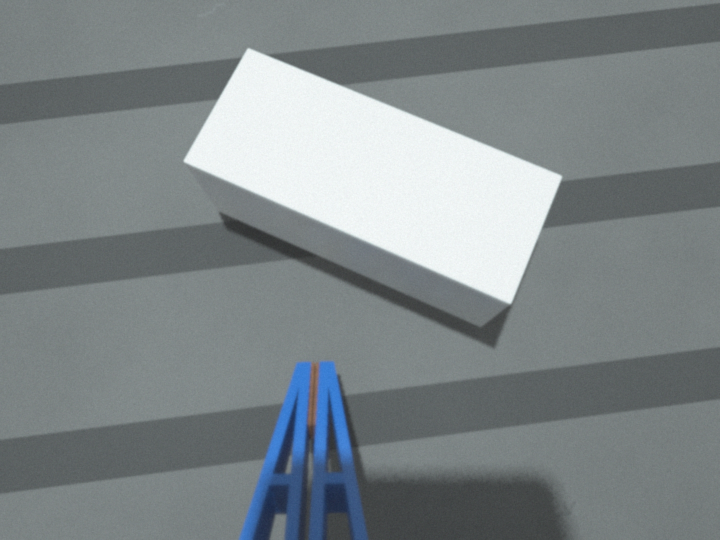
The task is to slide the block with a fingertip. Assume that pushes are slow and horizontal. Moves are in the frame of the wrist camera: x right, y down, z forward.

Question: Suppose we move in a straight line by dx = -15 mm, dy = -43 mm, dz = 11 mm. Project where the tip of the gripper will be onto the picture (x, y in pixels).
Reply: (255, 179)

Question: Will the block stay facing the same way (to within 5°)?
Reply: No.
